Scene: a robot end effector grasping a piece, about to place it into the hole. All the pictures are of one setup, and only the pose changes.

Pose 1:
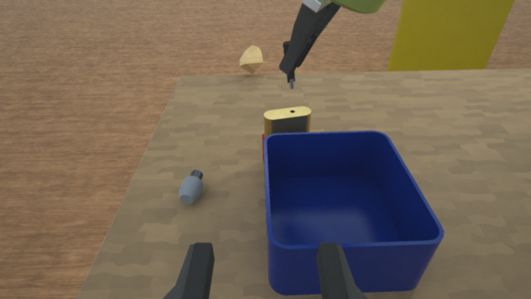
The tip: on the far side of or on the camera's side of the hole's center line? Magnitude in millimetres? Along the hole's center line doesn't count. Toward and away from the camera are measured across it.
Camera's side, 0.9 mm
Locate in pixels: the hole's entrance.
[292, 111]

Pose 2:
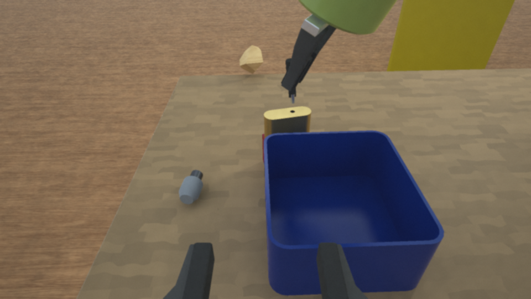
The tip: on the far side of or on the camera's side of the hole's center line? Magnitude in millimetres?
Camera's side, 1.0 mm
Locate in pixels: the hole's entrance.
[292, 111]

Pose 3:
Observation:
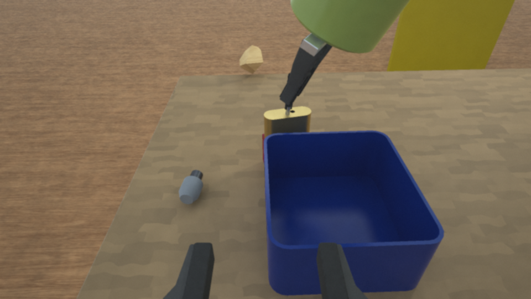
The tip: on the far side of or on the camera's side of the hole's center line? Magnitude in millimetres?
Camera's side, 5.6 mm
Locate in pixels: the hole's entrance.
[292, 111]

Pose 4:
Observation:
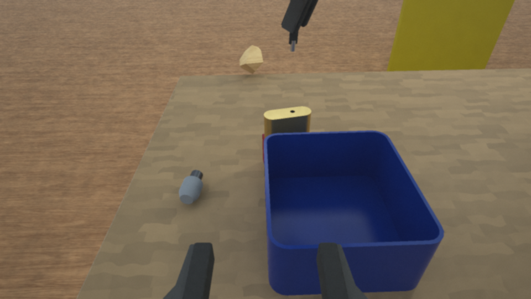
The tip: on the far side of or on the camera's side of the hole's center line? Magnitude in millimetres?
Camera's side, 6.5 mm
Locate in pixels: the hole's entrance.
[292, 111]

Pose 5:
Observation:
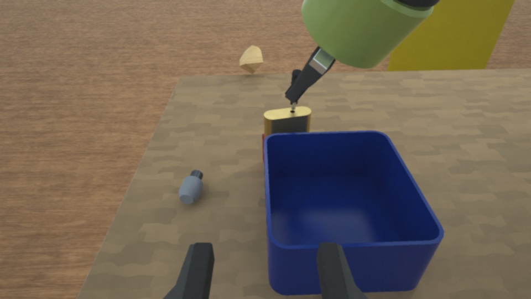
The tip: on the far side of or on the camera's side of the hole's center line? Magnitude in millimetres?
Far side, 1.9 mm
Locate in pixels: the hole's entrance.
[292, 111]

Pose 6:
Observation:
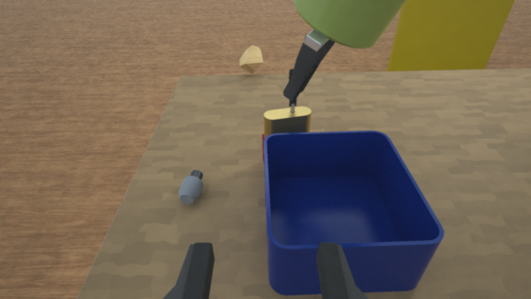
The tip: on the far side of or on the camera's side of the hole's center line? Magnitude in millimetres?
0.0 mm
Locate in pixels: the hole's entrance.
[292, 111]

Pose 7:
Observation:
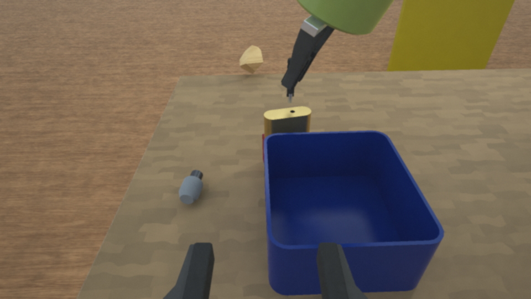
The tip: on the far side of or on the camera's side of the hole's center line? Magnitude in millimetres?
Far side, 4.0 mm
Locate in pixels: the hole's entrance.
[292, 111]

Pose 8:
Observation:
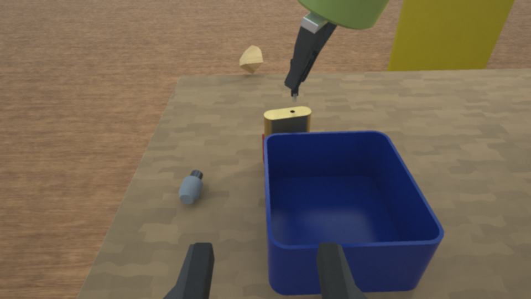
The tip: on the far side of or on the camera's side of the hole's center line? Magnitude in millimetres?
Far side, 4.3 mm
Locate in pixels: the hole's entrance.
[292, 111]
